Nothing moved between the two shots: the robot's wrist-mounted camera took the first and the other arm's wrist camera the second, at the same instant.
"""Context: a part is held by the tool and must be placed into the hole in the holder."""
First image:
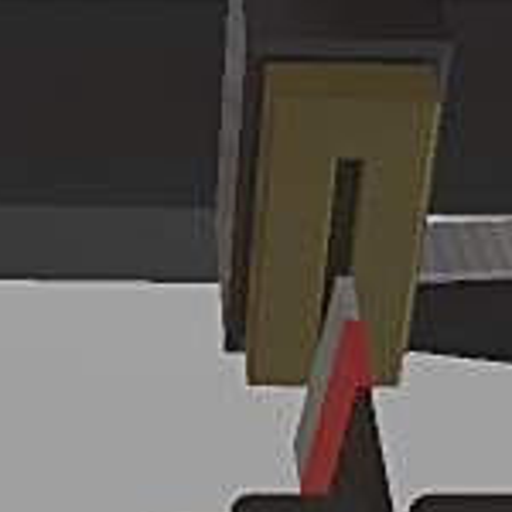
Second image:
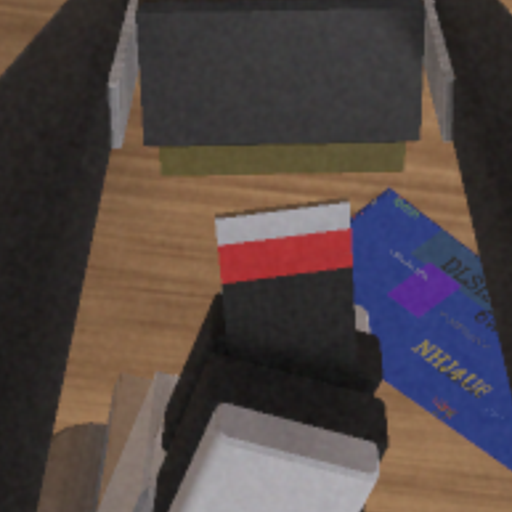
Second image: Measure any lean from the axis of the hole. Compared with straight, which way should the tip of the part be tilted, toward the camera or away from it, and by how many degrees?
Toward the camera, 2.0°
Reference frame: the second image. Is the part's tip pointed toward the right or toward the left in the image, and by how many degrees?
Toward the left, 2.9°
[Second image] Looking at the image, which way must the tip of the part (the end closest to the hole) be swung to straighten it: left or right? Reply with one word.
right
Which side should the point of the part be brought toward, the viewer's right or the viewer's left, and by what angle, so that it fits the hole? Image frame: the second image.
The viewer's right, 2.9°
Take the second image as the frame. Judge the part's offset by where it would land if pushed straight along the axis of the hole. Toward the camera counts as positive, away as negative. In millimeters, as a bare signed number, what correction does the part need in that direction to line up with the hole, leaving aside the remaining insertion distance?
2.4
